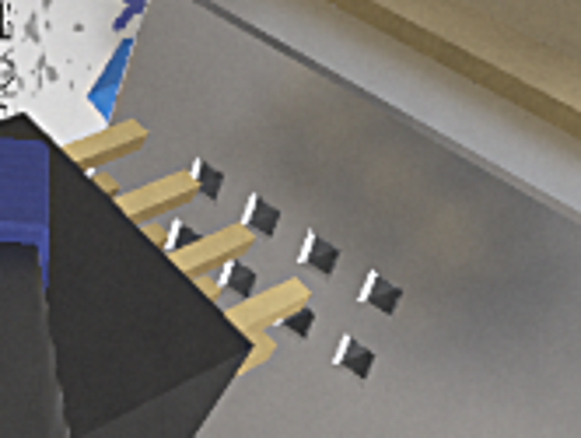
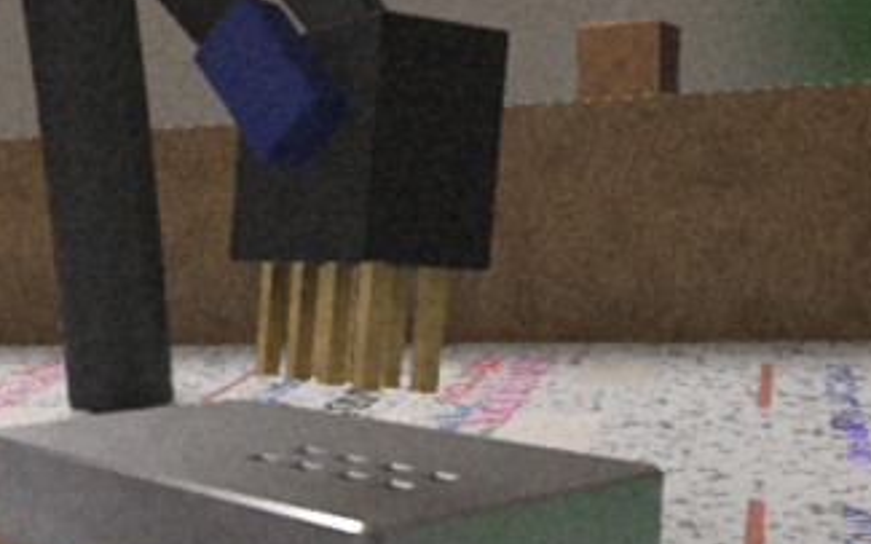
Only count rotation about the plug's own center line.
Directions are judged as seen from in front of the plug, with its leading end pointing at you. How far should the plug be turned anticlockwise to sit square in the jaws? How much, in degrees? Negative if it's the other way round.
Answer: -24
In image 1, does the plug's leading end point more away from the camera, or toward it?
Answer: away
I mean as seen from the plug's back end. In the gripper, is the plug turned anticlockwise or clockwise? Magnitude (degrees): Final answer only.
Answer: 24° clockwise
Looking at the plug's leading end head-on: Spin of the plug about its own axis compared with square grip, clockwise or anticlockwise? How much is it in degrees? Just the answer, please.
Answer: 24° anticlockwise
